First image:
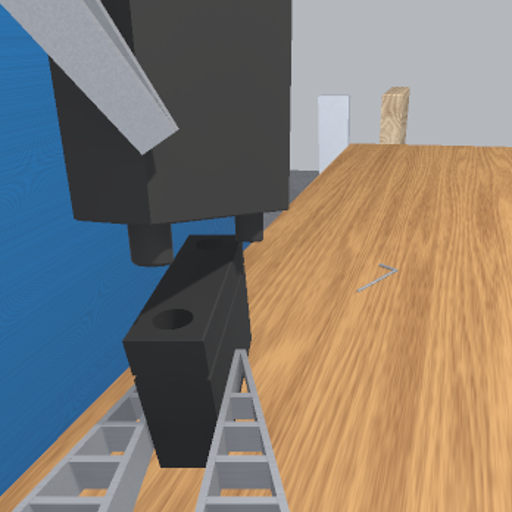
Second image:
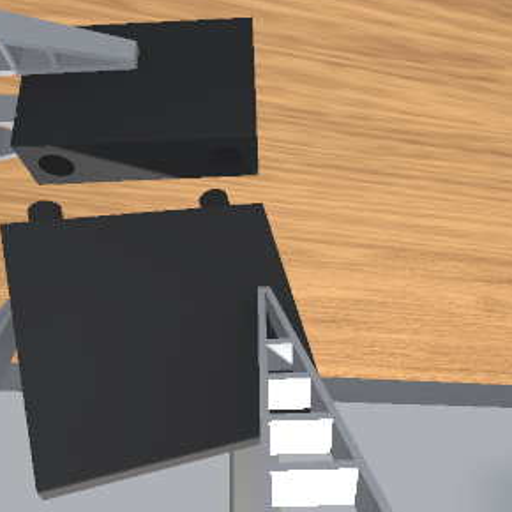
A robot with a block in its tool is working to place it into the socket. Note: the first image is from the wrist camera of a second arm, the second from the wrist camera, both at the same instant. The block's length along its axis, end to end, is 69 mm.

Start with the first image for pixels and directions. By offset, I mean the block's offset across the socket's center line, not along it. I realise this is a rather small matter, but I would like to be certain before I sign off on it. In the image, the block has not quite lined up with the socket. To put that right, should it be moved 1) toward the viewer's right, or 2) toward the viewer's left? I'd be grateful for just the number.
2
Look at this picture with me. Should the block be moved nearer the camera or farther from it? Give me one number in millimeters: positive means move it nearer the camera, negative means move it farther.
-4.4 mm
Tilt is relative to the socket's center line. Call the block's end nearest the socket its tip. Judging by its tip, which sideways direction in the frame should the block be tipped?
Right
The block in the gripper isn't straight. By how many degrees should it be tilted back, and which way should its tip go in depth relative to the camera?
13.0°, tip away from the camera
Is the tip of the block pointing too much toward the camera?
Yes
